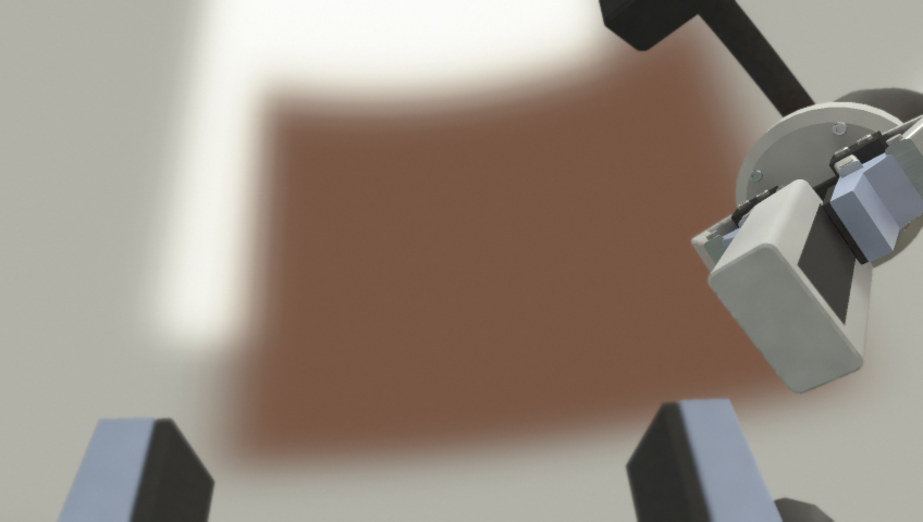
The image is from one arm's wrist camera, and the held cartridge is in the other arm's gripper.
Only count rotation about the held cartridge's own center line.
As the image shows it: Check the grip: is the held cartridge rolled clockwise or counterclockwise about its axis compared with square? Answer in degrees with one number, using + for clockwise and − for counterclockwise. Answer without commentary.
-4

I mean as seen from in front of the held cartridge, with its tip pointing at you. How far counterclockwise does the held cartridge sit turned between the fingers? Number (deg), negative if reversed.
4

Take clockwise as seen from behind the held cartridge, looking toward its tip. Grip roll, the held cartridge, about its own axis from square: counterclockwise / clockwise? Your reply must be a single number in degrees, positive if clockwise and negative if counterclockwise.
4

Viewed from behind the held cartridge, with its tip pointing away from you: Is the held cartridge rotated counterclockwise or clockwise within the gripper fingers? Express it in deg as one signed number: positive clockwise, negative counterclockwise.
4
